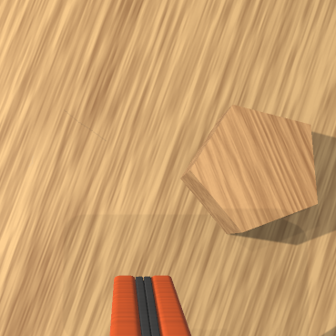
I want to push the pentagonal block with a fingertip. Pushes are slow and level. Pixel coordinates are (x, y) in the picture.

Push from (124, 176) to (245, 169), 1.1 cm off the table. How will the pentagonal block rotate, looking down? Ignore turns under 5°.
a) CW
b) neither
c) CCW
b
